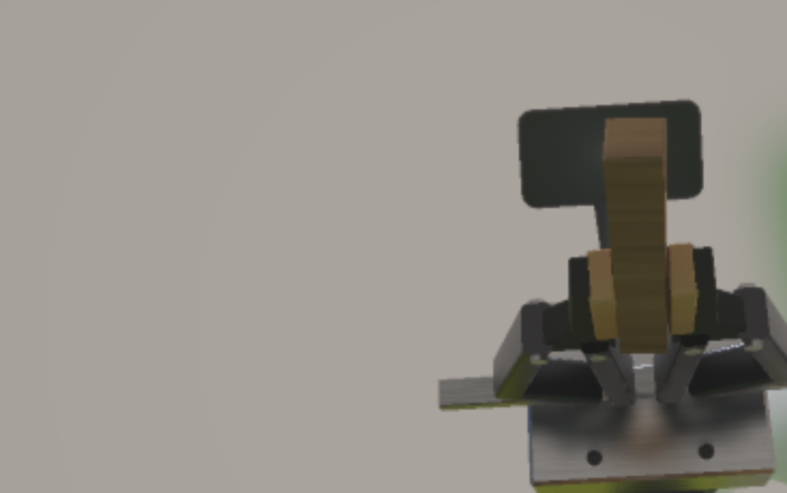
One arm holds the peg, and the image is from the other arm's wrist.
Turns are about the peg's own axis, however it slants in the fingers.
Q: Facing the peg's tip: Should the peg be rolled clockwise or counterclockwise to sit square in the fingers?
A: Counterclockwise

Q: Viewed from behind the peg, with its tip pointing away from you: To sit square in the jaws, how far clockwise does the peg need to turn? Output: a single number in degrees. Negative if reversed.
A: 6
